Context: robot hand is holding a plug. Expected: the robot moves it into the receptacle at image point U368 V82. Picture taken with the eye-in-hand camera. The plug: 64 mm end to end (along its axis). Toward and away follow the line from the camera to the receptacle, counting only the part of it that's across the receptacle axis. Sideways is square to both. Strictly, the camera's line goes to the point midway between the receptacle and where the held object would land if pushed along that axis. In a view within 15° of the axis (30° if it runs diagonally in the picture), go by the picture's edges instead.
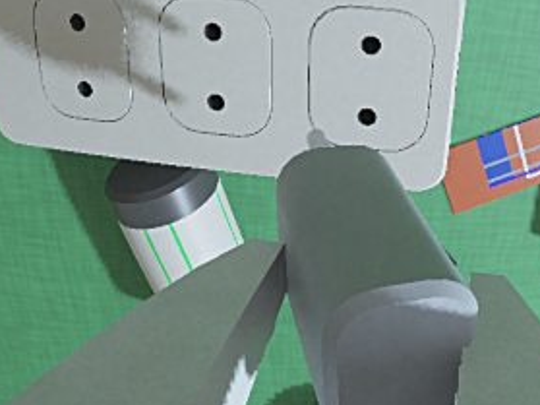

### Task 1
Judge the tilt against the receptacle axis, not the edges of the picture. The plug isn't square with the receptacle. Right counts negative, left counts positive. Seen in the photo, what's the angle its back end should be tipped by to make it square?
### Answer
19°
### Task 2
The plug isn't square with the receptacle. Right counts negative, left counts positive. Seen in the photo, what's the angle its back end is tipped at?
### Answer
-19°
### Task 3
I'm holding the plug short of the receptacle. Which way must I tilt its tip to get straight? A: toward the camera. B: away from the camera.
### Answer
A
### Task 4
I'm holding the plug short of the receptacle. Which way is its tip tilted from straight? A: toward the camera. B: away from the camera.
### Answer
B
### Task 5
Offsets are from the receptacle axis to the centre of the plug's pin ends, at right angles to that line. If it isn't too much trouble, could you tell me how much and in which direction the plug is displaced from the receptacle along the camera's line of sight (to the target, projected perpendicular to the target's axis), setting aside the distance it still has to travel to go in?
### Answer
15.3 mm away from the camera
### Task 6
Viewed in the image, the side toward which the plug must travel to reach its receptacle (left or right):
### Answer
Right
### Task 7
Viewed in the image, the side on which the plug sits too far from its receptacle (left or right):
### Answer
Left
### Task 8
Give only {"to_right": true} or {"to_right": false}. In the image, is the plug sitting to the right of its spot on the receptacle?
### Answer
{"to_right": false}
